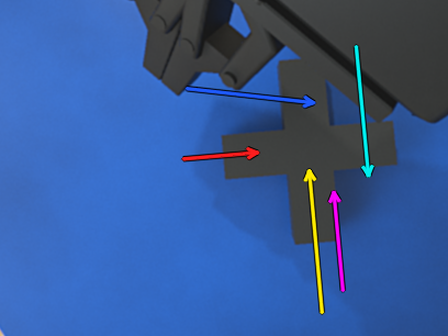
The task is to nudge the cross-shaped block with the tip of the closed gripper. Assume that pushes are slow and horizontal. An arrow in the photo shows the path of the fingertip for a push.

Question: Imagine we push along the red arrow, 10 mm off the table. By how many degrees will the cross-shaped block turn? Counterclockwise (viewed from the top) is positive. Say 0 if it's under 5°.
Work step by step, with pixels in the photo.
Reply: The push goes from [183, 158] to [257, 152].
In the photo, it goes mostly right.
The center of mass is at [306, 149].
The push's line passes through the center of mass.
Pushing right, through the center of mass, slides it with almost no turn.
Answer: 0
